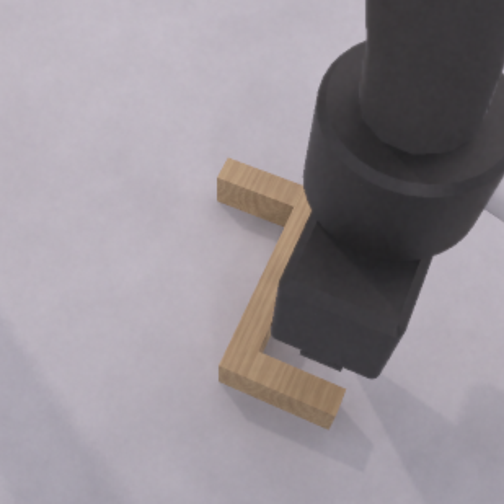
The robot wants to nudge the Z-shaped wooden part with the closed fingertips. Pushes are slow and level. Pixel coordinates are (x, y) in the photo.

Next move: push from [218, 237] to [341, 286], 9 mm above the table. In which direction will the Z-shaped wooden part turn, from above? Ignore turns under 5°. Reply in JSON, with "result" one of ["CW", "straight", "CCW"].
{"result": "CW"}
